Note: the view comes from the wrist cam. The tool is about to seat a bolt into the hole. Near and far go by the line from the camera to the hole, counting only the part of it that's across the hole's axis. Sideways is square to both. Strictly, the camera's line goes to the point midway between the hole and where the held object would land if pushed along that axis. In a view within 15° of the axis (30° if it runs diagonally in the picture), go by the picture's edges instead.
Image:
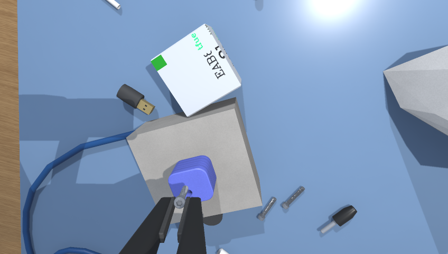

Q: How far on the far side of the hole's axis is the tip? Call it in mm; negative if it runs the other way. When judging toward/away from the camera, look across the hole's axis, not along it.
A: -9.0
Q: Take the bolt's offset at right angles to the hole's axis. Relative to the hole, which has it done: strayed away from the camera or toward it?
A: toward
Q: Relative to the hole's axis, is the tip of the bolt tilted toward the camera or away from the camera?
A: away
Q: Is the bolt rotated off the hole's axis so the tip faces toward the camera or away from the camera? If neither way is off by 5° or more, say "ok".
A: away
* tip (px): (185, 188)
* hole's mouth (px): (188, 192)
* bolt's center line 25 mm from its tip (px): (179, 201)
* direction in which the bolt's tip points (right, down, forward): [-0.04, -0.05, 1.00]
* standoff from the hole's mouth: 9.0 mm
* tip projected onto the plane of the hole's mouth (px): (188, 180)
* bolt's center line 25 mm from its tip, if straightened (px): (175, 213)
